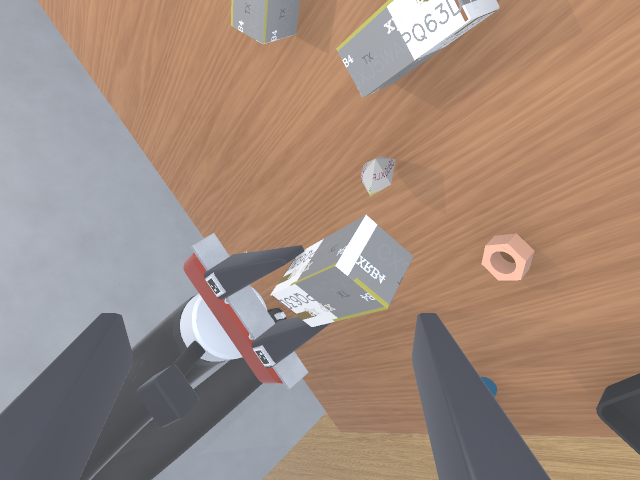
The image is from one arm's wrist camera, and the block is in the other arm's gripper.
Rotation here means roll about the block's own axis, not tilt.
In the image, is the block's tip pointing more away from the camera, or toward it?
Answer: toward
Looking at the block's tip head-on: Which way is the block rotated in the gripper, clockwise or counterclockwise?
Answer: counterclockwise
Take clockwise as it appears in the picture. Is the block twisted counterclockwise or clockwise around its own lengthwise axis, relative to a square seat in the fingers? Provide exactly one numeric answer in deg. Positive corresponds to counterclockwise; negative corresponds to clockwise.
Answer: 19
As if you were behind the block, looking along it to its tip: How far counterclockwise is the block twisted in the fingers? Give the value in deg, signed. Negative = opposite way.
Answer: -19
